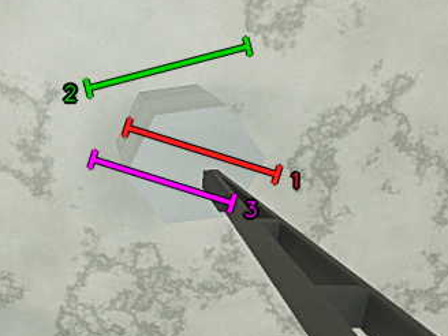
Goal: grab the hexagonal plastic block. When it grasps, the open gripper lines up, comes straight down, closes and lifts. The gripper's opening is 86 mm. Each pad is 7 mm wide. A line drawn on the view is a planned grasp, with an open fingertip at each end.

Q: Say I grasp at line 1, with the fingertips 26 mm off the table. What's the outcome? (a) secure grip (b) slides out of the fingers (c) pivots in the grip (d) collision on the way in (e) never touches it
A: a
